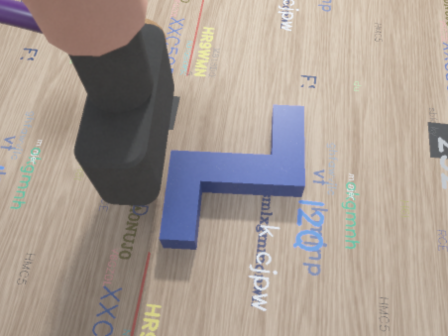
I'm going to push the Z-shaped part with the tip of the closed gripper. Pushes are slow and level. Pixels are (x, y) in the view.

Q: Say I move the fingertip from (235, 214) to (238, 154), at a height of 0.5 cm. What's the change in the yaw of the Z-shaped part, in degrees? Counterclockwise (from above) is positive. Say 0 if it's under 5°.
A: 0
